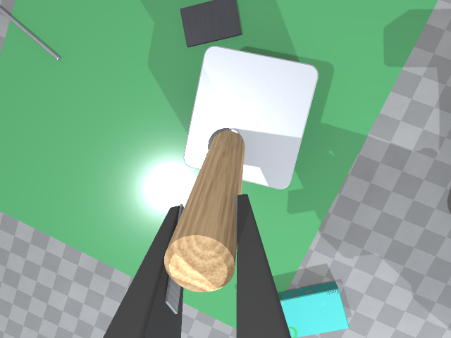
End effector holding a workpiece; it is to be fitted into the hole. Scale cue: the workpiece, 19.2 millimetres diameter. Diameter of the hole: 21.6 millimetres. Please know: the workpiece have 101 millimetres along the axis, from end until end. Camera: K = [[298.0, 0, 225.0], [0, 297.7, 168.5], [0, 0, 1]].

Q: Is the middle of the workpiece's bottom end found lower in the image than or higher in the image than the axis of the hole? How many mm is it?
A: higher, 0.6 mm

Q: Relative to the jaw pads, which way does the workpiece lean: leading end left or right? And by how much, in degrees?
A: right, 1 deg

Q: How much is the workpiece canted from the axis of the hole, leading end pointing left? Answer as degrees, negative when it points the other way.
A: 3

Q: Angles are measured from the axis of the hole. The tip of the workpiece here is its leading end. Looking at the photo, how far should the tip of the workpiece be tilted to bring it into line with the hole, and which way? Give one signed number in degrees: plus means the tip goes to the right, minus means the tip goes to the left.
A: 3°

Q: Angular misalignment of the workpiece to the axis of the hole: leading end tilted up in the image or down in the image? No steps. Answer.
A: up

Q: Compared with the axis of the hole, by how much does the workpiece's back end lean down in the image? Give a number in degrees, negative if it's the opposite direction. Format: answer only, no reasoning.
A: 16
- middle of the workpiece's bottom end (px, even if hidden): (228, 146)
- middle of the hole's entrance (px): (226, 146)
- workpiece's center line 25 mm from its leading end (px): (224, 162)
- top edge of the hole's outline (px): (226, 128)
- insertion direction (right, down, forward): [0.14, -0.13, 0.98]
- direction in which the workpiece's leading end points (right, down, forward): [0.09, -0.39, 0.92]

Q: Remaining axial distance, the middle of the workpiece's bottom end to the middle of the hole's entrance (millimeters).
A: Unclear when looking along the axis: roughly 0 to 13 mm. A side view would help.
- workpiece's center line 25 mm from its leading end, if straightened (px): (221, 148)
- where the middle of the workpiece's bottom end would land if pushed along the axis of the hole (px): (228, 145)
